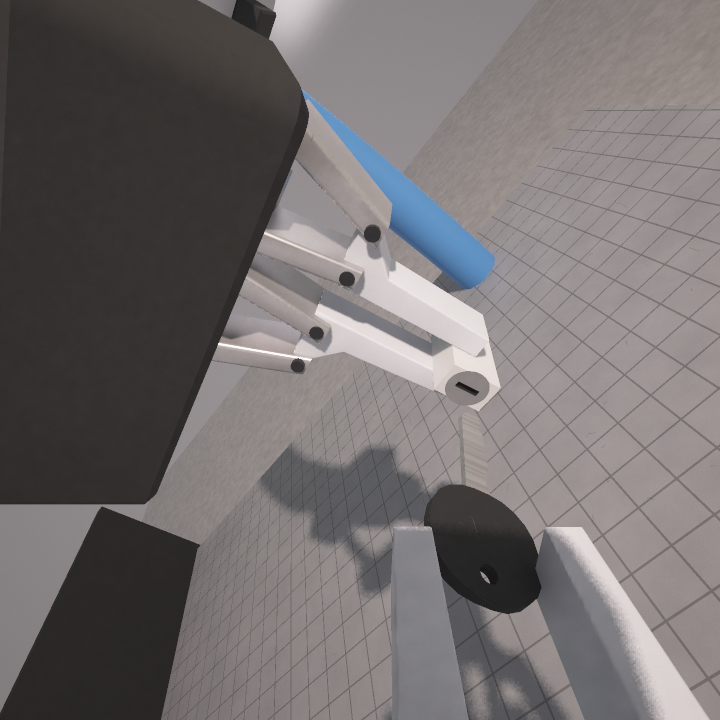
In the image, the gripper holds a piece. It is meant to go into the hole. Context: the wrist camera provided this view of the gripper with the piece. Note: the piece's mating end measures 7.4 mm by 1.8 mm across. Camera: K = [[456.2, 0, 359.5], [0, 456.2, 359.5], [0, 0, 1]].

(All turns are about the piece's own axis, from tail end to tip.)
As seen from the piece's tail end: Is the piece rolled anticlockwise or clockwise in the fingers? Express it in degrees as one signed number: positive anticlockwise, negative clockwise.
-24

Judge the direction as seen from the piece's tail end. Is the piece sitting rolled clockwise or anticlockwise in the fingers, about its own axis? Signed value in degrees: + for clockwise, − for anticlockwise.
24

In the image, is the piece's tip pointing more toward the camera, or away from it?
away
